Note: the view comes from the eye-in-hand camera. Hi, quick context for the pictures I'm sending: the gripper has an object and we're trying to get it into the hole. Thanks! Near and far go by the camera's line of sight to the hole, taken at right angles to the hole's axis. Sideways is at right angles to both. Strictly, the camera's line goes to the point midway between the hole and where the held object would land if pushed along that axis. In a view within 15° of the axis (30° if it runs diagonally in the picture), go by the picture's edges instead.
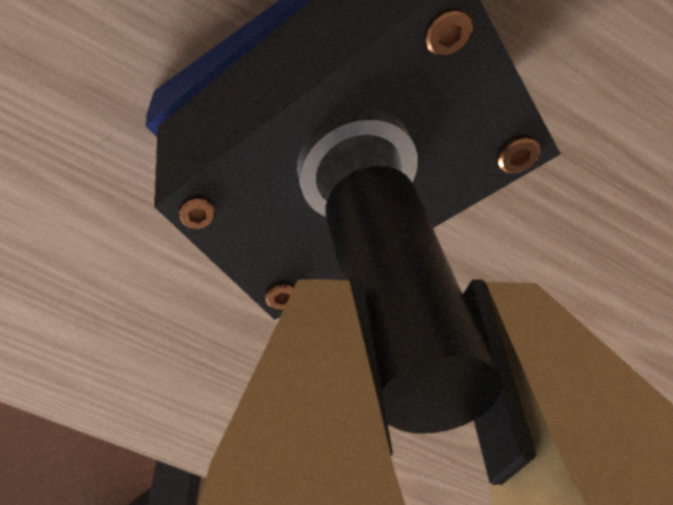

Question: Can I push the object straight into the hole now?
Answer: Yes. It's lined up and straight, so guide it straight in.
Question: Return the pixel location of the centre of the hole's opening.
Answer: [358, 173]
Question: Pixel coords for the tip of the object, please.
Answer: [369, 204]
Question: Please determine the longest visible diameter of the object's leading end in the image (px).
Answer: 93 px
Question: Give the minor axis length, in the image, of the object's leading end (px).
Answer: 70 px
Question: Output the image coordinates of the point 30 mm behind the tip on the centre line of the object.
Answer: [418, 342]
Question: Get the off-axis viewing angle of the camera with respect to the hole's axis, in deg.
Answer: 34 degrees
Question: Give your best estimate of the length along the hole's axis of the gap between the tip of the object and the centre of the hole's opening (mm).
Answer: 9.2 mm
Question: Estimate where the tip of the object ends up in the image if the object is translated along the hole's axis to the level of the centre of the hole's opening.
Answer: [358, 173]
